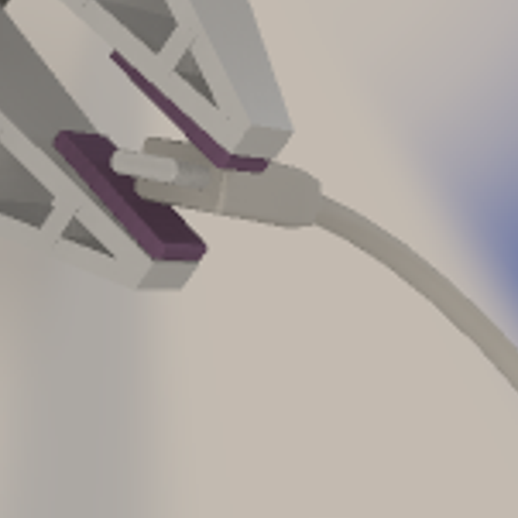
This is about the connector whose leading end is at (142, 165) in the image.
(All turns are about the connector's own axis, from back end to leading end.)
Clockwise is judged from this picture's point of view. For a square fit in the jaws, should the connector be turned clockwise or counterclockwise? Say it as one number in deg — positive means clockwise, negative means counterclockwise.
31
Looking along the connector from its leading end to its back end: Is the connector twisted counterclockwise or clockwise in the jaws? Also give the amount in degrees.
Counterclockwise, 31°
